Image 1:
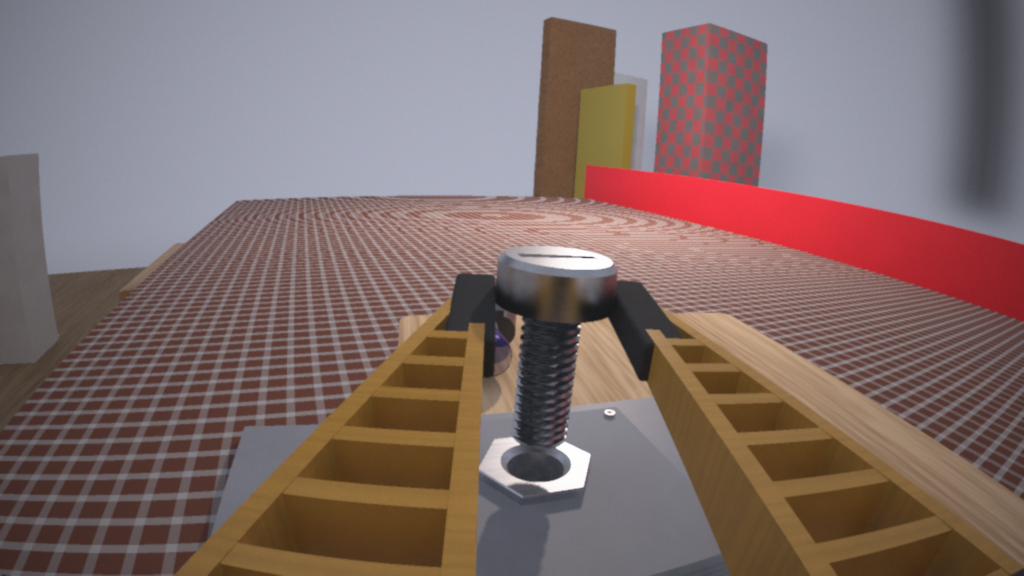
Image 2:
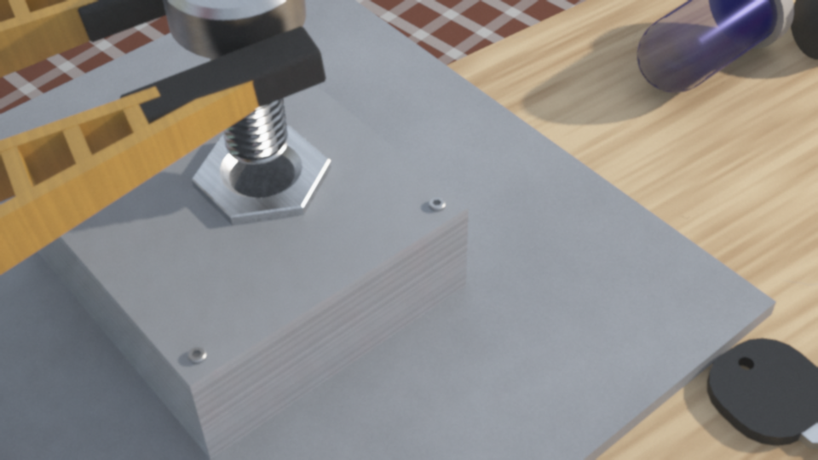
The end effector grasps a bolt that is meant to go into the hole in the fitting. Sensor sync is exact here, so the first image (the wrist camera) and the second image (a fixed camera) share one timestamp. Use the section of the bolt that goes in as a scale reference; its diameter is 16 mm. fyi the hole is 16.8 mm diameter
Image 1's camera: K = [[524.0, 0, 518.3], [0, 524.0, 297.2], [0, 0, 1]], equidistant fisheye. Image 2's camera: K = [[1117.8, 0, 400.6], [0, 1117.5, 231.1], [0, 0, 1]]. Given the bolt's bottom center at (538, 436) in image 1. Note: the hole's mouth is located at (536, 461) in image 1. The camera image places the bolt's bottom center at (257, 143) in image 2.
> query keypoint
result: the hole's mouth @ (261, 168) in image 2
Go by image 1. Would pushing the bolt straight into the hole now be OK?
Yes. It's lined up and straight, so guide it straight in.
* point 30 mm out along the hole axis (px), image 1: (543, 368)
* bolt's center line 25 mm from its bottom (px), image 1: (548, 355)
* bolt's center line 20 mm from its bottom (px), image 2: (247, 81)
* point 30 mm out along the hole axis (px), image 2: (246, 76)
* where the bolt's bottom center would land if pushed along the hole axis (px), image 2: (261, 168)
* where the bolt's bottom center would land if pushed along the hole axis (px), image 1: (536, 461)
